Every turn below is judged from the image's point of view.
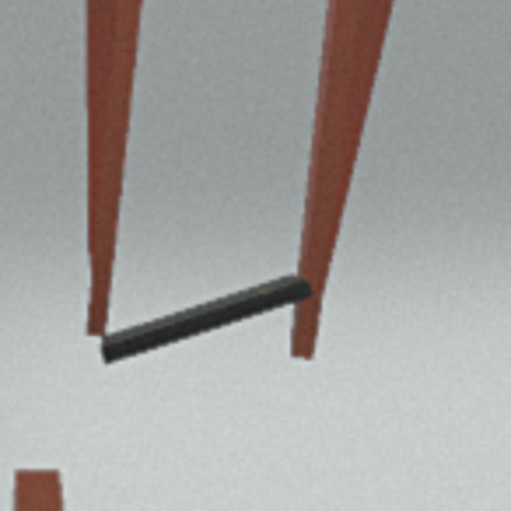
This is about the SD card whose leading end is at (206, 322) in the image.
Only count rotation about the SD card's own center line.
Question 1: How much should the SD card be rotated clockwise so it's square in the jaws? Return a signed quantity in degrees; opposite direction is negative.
25
